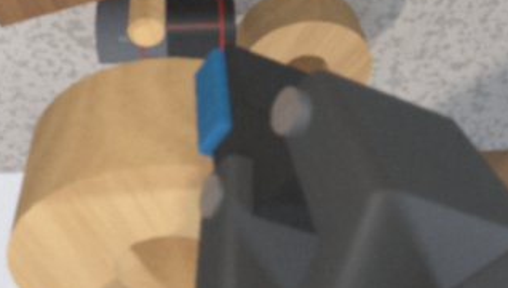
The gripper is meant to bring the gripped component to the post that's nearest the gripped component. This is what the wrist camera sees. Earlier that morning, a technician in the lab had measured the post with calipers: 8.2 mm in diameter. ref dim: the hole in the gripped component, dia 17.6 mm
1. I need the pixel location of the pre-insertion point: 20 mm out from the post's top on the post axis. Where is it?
(143, 103)
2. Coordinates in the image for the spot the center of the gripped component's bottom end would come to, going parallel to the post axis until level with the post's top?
(171, 34)
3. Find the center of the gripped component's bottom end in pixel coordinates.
(171, 159)
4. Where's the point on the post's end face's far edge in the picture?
(146, 45)
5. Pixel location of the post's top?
(146, 35)
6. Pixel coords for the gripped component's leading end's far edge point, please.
(168, 237)
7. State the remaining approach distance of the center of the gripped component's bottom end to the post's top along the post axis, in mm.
33.4 mm
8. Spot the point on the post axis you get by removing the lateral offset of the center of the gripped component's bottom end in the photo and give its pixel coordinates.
(140, 160)
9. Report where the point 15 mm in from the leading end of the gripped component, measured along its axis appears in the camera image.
(172, 237)
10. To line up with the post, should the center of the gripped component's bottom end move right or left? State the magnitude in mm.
Left, 5.5 mm
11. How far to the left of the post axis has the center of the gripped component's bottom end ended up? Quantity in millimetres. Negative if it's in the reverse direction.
-5.5
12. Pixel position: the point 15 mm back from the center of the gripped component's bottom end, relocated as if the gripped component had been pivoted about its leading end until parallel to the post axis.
(172, 237)
